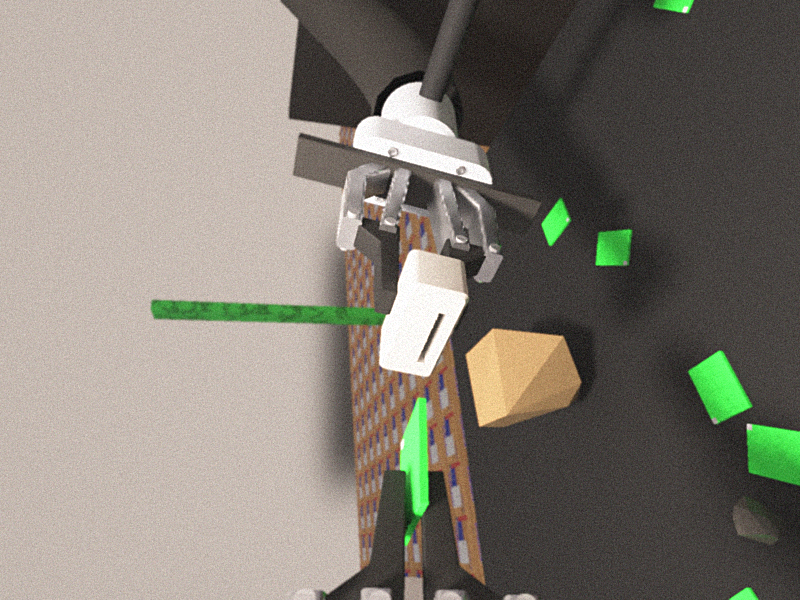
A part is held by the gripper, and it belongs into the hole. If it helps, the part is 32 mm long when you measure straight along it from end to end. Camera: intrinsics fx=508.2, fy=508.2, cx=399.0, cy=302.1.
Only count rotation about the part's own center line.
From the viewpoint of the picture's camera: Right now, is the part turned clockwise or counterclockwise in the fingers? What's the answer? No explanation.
clockwise

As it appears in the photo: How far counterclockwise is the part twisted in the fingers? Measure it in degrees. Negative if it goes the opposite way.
-12

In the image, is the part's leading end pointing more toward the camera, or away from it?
away

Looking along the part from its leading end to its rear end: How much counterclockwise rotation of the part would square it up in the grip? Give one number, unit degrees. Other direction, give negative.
-12

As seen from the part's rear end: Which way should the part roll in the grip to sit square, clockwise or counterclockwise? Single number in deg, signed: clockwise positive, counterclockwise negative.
-12
